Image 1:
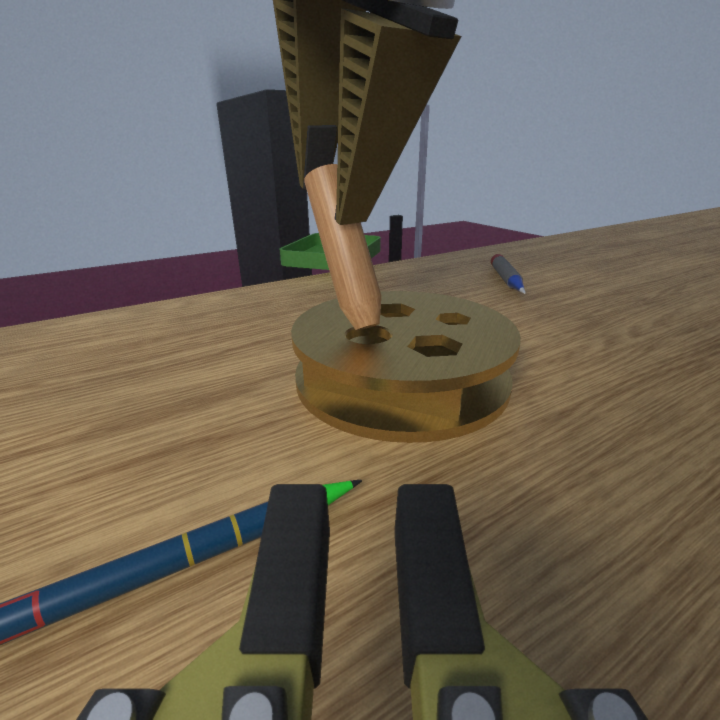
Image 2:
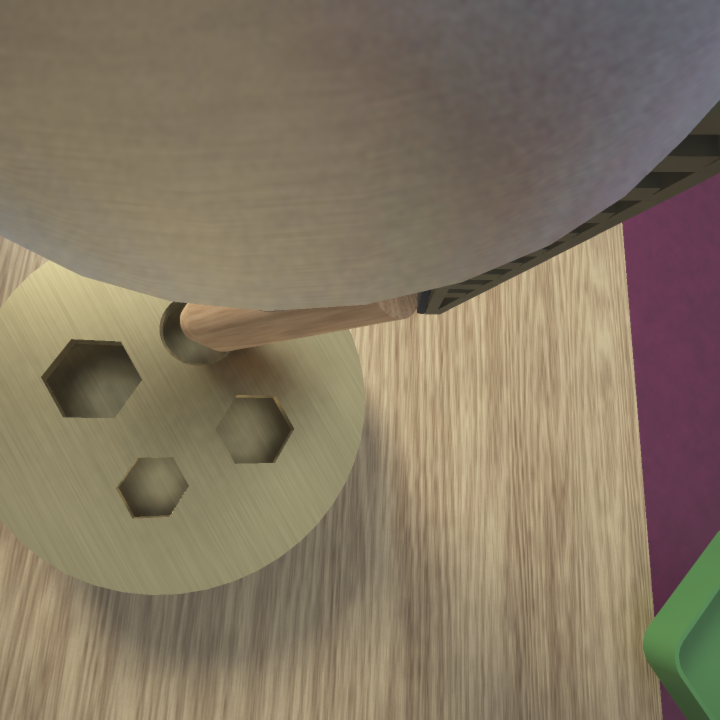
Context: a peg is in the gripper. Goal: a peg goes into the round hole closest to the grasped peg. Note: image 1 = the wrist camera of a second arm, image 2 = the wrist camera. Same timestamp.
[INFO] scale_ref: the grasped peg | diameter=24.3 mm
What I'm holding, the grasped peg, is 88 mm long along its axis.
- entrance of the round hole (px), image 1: [368, 333]
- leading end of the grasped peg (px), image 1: [367, 326]
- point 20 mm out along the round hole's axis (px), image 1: [368, 300]
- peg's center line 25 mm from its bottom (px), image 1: [355, 283]
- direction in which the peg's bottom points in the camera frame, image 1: [0.27, 0.96, 0.00]
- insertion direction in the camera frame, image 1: [0.01, 0.88, 0.47]
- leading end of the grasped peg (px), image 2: [197, 322]
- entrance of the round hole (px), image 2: [199, 329]
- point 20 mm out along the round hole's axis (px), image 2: [200, 313]
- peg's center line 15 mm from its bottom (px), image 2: [222, 316]
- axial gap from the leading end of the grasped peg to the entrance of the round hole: 5 mm
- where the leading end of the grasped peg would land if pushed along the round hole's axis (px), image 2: [197, 326]
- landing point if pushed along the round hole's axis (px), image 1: [367, 334]
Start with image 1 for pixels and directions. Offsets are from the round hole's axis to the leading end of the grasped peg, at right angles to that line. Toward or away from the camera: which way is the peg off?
Toward the camera
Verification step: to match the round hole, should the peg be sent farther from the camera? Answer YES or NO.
YES
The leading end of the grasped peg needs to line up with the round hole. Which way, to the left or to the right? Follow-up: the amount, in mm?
0 mm
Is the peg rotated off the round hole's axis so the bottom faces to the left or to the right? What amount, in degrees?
16° right
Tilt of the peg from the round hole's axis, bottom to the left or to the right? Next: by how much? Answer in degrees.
16° right
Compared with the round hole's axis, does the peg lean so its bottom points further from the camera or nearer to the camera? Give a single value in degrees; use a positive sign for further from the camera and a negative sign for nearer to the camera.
-28
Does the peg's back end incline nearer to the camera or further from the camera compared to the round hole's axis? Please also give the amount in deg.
28° further
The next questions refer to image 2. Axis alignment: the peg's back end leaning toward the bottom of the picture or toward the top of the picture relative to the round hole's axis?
down
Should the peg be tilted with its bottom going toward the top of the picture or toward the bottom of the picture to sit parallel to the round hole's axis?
down
